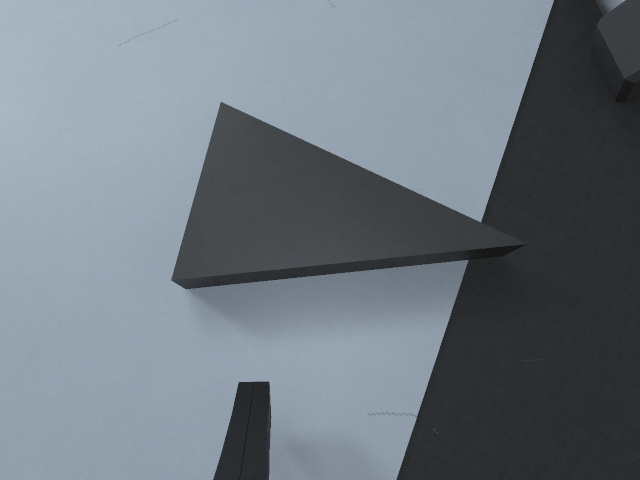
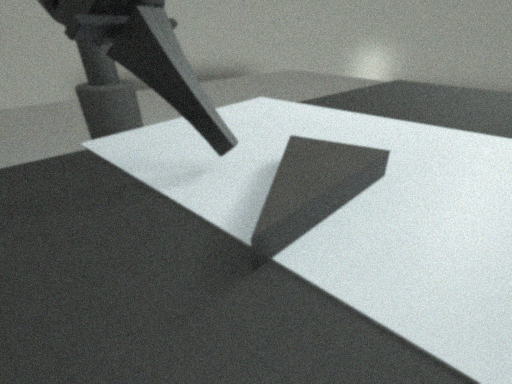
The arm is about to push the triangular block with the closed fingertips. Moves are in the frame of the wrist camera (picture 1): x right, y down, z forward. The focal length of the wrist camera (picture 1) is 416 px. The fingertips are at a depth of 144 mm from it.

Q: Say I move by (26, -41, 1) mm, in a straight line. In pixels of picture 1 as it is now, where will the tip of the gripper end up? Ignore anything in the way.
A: (329, 278)

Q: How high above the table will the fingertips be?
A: 26 mm

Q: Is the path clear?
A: Yes.
